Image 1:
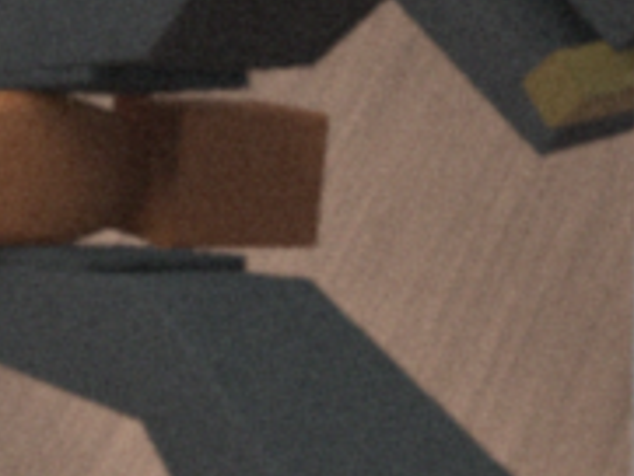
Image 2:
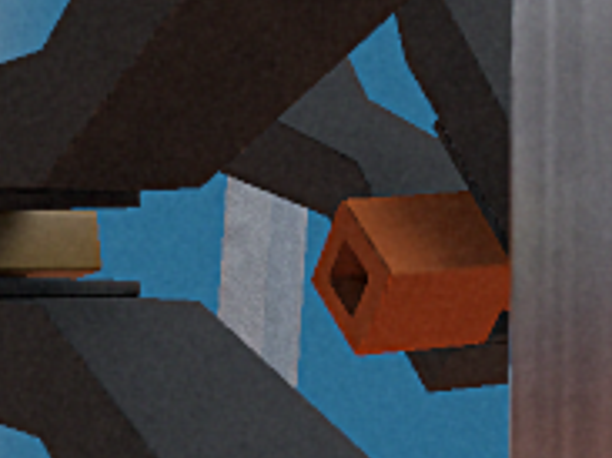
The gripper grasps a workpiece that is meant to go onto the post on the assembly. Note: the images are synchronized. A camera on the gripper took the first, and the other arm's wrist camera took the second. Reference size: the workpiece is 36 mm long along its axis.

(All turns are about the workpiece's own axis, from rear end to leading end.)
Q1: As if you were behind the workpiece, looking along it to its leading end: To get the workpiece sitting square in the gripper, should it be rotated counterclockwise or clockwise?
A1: counterclockwise

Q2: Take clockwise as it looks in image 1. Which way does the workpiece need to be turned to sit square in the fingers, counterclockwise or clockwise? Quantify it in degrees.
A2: 7.4° counterclockwise

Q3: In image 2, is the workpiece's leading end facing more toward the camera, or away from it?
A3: toward

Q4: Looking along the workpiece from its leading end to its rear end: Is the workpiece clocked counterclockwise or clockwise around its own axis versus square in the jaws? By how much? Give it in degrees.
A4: 7.4° counterclockwise
